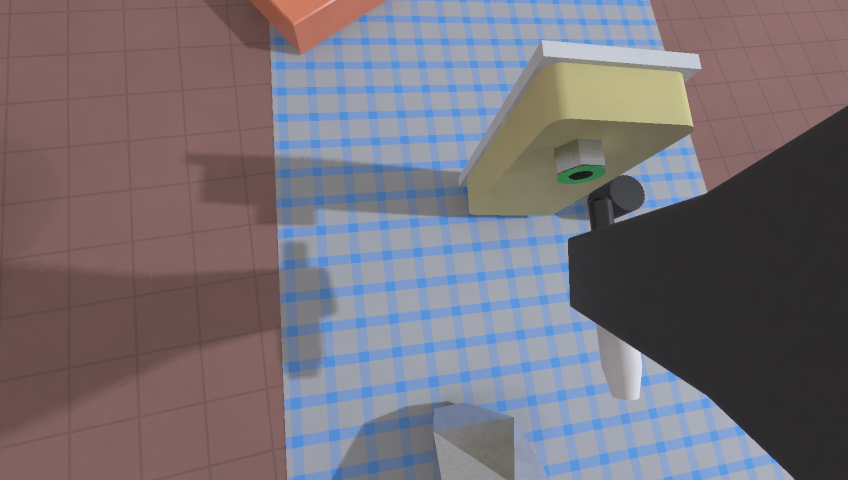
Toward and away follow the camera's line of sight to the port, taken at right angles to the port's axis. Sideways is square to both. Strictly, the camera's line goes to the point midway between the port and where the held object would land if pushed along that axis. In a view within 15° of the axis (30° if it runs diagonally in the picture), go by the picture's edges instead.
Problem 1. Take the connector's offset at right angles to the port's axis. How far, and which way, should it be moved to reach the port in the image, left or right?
3.5 mm left

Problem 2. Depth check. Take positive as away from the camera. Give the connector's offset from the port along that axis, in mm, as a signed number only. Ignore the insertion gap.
+1.8

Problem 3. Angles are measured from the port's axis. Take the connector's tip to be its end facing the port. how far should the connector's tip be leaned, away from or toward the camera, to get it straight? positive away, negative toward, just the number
+4°

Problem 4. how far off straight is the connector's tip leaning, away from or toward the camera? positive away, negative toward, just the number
-4°

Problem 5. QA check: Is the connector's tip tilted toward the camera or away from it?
The tip is tilted 4° toward the camera.
